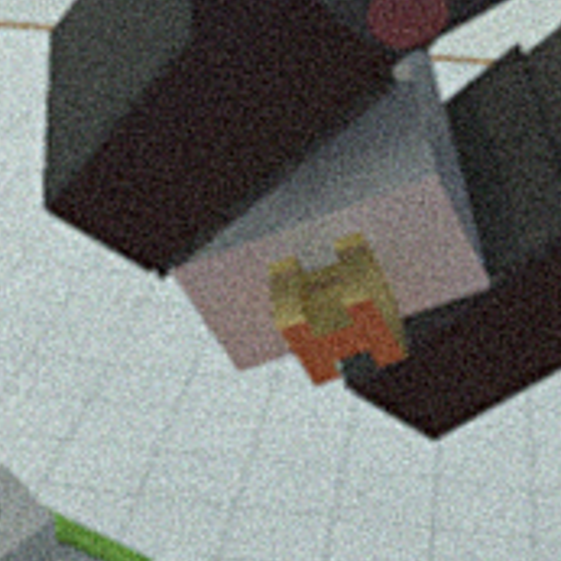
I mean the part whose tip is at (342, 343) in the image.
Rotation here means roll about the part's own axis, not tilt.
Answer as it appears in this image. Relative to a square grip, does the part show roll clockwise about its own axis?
yes
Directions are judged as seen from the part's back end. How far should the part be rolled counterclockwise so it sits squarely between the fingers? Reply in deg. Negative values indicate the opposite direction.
-23.2
